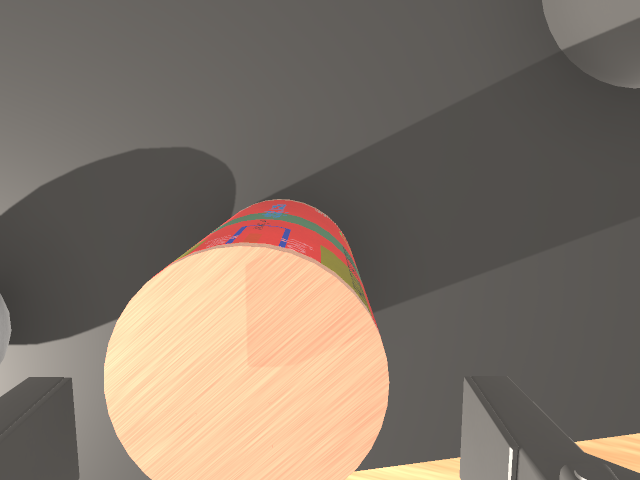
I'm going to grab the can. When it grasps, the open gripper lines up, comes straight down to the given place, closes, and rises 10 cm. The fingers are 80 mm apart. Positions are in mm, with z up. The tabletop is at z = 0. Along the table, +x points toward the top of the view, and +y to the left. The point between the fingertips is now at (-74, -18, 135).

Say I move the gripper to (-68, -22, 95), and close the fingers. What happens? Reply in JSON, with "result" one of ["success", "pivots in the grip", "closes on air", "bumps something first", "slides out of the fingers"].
{"result": "bumps something first"}
